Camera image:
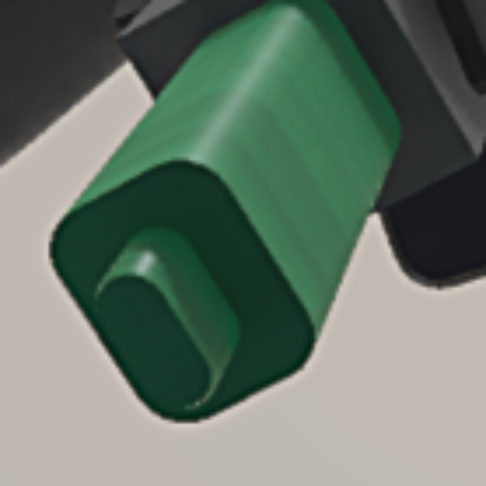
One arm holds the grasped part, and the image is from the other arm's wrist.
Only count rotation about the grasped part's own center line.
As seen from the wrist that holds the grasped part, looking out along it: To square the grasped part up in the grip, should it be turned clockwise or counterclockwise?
counterclockwise
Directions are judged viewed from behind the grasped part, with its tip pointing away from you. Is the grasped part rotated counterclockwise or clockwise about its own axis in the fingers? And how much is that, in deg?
10° clockwise
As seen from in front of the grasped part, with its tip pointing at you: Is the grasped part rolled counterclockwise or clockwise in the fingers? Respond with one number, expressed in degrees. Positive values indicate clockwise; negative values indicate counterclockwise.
-10
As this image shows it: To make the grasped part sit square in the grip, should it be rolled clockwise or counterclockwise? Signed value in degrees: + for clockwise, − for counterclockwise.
10
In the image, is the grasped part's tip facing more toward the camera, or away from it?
toward
